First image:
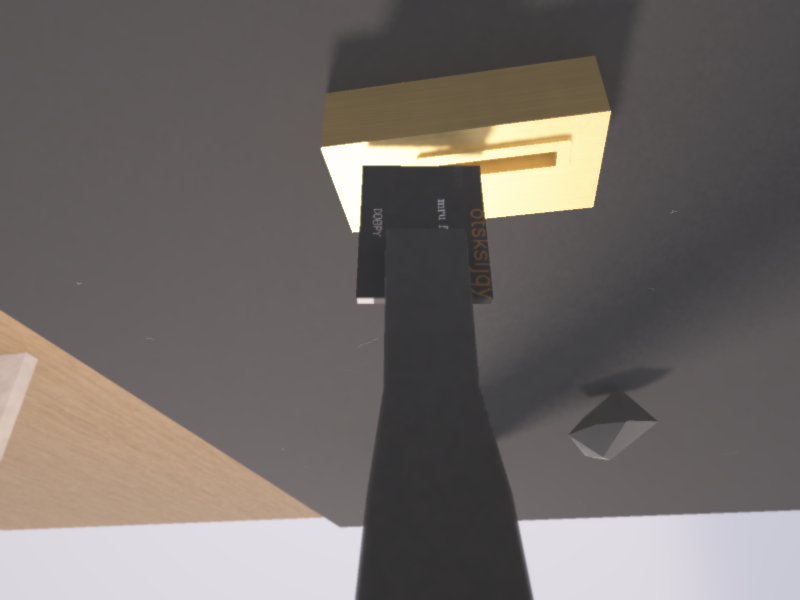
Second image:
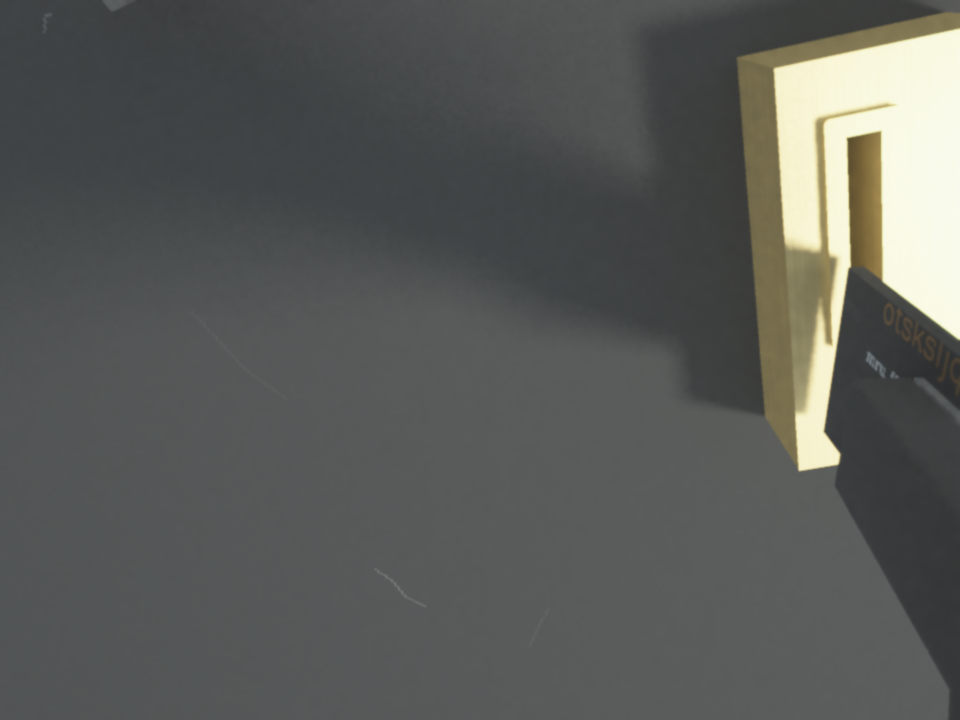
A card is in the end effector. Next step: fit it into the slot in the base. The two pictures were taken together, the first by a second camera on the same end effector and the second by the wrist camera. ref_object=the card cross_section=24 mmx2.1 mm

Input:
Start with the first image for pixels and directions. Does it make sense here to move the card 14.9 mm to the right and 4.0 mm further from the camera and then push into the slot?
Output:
No. Twist the card 10° anticlockwise, as seen from its back end. Then make that move, and guide it straight in.
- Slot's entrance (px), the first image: (493, 166)
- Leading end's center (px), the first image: (420, 168)
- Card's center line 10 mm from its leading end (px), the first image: (421, 205)
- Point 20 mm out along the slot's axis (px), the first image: (501, 242)
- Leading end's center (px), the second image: (842, 352)
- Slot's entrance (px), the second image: (866, 235)
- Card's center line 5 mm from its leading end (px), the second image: (857, 368)
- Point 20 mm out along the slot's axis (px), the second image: (942, 286)
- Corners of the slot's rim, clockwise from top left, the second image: (846, 137), (881, 129), (884, 324), (851, 330)
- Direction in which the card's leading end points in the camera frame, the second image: [0.01, -0.41, 0.91]
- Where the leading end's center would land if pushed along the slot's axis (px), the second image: (835, 345)
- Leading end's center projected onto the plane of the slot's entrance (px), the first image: (420, 159)
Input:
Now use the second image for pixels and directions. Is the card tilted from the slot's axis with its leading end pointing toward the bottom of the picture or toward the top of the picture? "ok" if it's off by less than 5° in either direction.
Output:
ok
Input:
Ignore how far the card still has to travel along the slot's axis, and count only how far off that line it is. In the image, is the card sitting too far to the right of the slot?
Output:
No
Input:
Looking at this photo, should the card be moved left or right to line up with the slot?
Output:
It should be moved right.
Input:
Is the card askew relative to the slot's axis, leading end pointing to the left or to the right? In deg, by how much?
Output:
0°
